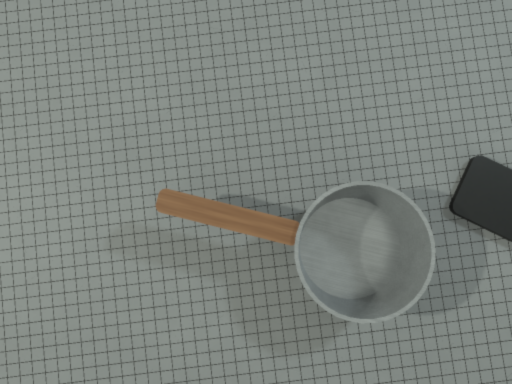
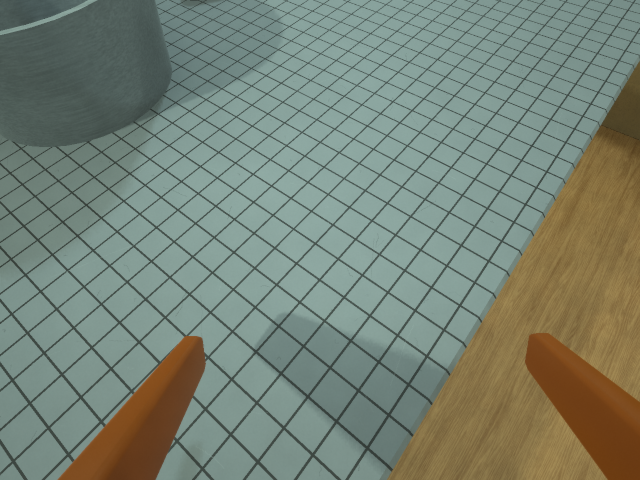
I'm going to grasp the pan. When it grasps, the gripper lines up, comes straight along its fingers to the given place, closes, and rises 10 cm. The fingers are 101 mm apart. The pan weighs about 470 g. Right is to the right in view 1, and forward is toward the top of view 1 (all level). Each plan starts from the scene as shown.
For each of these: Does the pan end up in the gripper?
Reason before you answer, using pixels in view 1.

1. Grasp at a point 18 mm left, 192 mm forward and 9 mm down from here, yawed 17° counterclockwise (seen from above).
Open fingertips: (283, 266) and (376, 314)
Their height above the table: 11 mm
Way in: clear.
The fingers overlap it by 19 mm from their tips.
They meet a corner or a slope.
That's too steep for friction to hold.
Answer: No

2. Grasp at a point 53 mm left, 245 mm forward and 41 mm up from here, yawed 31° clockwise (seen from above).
Open fingertips: (283, 181) and (314, 294)
Their height above the table: 62 mm
Way in: a finger hits the pan at (311, 295).
Answer: No
